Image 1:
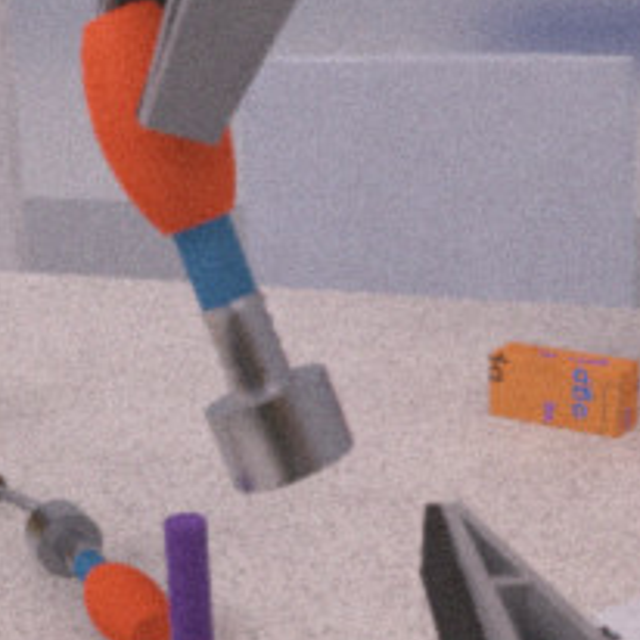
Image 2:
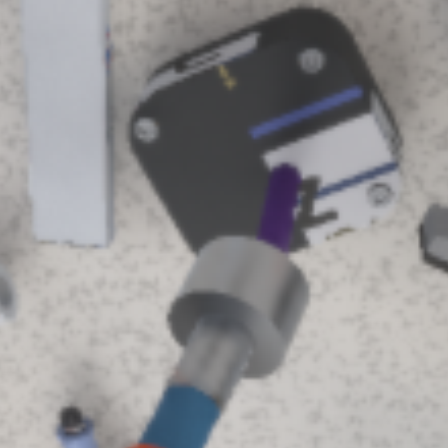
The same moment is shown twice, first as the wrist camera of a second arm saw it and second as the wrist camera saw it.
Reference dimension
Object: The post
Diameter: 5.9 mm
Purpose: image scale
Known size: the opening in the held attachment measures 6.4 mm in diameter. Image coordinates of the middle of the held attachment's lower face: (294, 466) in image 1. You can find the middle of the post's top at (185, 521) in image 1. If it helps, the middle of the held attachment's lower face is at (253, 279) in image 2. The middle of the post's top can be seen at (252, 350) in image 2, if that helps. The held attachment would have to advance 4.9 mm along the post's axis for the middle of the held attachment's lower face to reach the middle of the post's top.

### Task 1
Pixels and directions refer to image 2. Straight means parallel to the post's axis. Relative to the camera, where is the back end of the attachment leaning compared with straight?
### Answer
Away from the camera

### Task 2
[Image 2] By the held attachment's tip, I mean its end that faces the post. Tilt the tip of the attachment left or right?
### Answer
Left

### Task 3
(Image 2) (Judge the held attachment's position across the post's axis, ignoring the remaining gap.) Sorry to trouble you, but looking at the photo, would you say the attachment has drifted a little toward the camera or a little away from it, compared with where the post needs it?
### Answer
toward

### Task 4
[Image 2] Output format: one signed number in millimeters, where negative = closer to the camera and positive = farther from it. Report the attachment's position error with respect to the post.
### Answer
-16
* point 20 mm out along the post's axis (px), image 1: (175, 377)
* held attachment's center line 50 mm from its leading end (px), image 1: (158, 117)
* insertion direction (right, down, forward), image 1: [0.05, 0.97, 0.24]
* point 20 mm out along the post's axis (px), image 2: (235, 431)
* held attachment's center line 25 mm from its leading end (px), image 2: (189, 409)
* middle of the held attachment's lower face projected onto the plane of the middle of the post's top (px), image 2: (257, 262)
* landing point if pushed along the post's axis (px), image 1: (295, 499)

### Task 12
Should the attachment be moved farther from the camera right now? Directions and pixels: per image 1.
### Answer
No

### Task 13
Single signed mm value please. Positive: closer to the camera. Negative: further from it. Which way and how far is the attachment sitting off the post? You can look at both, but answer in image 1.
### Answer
-6
